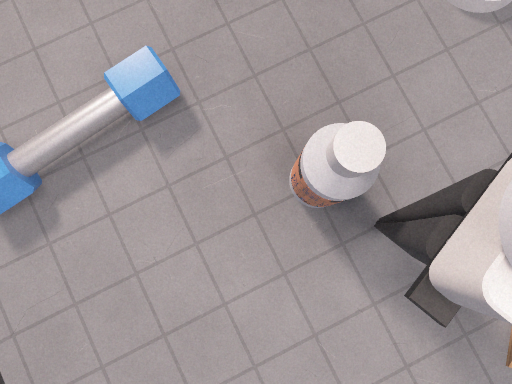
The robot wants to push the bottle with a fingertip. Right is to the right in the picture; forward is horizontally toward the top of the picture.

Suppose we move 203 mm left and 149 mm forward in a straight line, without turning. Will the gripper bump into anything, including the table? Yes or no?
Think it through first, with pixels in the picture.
Path of the gripper's tip: (384, 228) to (148, 59)
Height above the table: 16 mm to 16 mm
After 31 mm, a finger hits the bottle at (375, 179).
Answer: Yes
